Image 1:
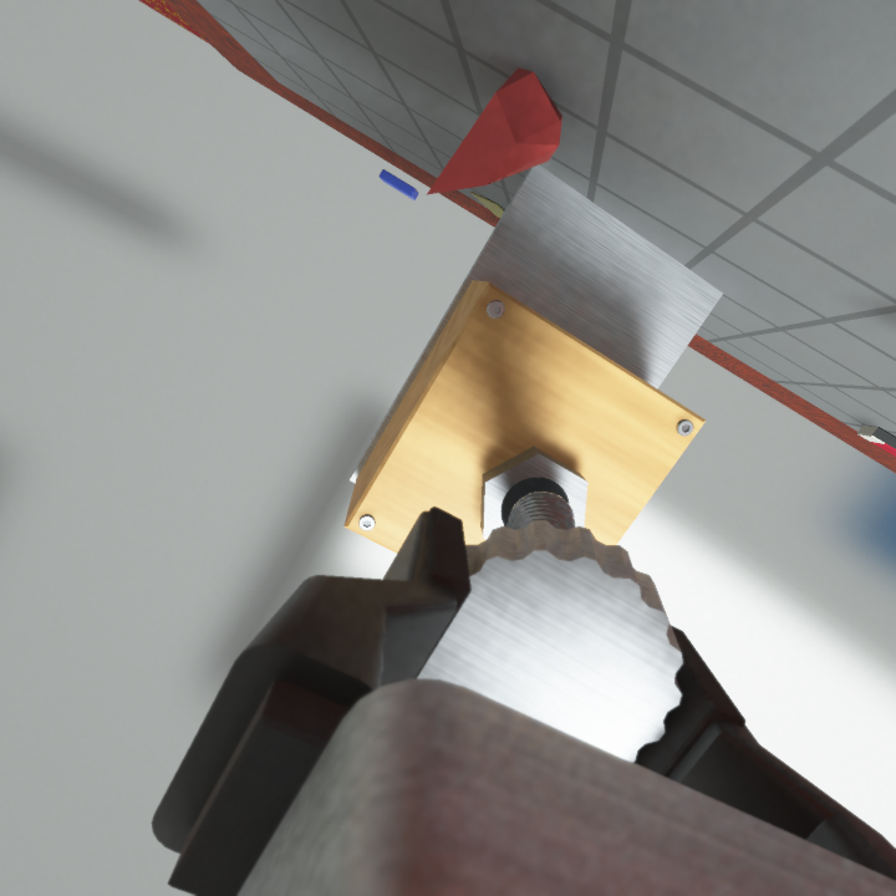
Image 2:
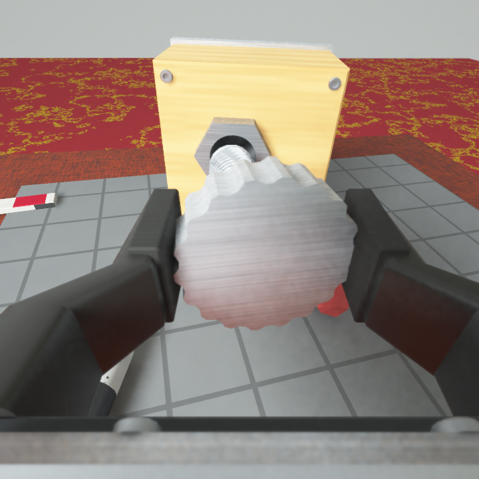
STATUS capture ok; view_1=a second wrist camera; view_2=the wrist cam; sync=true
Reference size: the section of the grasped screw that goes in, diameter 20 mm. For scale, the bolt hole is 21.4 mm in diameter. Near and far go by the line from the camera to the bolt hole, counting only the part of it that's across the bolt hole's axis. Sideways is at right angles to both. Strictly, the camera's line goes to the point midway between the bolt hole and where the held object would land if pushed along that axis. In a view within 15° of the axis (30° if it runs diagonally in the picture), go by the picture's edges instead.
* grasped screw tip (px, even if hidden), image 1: (542, 521)
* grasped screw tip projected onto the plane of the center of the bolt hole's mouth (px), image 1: (536, 510)
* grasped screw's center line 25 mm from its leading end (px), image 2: (240, 189)
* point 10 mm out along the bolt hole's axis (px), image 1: (542, 523)
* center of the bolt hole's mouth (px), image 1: (535, 510)
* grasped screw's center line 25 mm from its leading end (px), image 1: (542, 559)

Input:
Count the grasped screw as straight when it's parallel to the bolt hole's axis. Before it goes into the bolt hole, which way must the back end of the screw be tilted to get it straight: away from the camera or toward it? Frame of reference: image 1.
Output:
The back end must be tilted 6° away from the camera.

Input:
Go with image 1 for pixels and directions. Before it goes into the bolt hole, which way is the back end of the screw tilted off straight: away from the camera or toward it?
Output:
The back end is tilted 6° toward the camera.
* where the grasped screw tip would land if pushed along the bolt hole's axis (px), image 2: (232, 158)
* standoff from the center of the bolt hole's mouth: 8.6 mm

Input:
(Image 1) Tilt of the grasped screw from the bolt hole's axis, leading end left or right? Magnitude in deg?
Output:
10 degrees right

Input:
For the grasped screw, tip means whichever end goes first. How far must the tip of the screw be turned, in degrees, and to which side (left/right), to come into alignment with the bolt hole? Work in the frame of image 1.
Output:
10 degrees, left
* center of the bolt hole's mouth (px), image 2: (232, 158)

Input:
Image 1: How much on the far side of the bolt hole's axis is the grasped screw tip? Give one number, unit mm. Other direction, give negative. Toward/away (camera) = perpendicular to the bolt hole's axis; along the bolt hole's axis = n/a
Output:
0.3
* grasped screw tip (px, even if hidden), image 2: (231, 166)
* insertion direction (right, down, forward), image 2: [0.03, -0.63, 0.78]
